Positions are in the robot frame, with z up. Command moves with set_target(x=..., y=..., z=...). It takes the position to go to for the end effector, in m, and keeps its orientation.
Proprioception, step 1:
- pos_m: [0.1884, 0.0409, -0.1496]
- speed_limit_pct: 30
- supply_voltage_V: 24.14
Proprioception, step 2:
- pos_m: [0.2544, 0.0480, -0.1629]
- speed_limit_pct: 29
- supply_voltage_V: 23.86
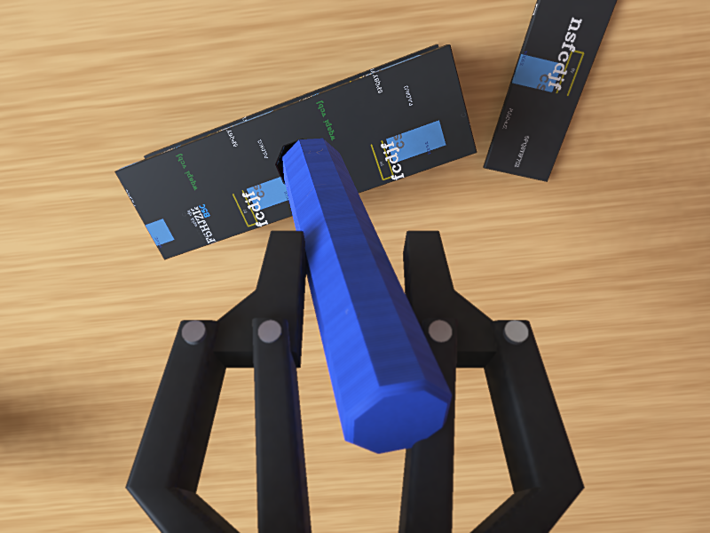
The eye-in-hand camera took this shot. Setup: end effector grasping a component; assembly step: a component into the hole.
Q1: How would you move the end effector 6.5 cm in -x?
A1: set_target(x=0.1894, y=0.0480, z=-0.1629)
